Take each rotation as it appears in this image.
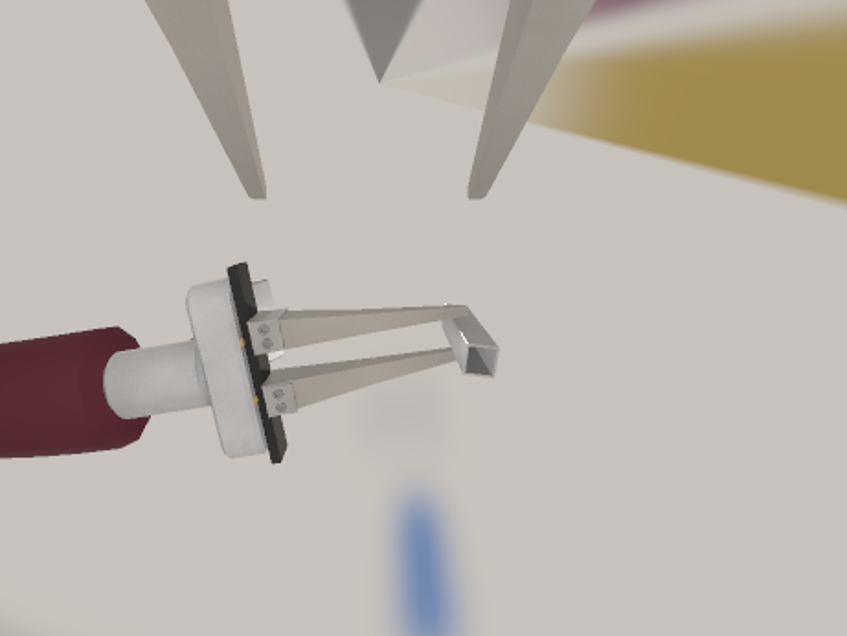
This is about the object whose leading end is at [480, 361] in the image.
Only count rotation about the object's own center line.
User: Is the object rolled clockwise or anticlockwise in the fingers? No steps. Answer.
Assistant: clockwise

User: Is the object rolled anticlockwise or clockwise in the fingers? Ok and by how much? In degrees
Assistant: 16.2 deg clockwise
